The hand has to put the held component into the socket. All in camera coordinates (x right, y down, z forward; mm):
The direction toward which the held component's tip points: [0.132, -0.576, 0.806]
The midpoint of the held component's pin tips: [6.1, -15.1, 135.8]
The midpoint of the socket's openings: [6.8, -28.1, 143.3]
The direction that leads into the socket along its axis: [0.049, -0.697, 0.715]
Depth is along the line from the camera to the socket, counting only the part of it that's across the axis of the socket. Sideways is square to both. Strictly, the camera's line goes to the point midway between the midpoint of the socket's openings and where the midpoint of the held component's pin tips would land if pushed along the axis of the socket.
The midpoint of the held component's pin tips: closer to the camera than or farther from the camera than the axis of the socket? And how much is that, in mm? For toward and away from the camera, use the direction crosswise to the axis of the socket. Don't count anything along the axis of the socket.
4 mm farther

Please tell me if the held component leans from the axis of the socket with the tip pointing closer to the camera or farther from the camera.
farther

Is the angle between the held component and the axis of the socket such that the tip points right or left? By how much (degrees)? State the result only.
5° right
